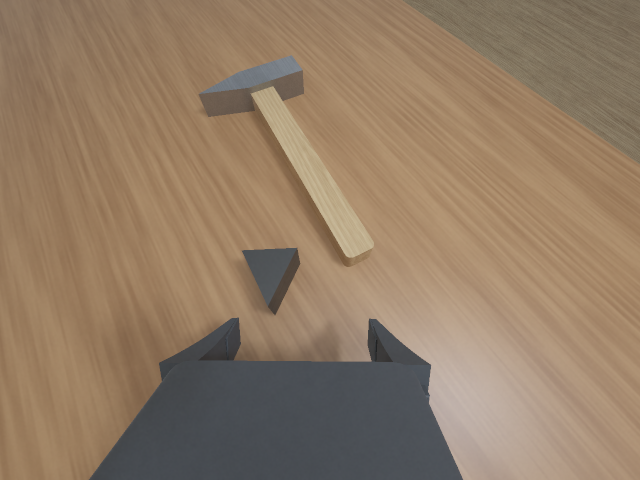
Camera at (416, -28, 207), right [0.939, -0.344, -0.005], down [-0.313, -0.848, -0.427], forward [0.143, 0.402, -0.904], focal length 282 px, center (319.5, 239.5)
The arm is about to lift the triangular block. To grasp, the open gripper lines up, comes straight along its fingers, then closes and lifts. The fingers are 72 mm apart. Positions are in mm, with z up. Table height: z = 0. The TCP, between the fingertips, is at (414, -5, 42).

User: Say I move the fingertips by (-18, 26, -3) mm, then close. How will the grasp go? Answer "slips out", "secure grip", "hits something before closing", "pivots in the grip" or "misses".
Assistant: misses

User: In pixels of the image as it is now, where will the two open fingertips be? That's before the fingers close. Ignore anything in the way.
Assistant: (201, 299) and (321, 300)

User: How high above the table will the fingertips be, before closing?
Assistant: 38 mm

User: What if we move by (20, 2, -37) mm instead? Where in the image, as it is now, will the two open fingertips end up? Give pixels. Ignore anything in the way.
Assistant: (281, 325) and (384, 325)

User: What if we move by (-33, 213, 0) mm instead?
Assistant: (145, 99) and (229, 100)
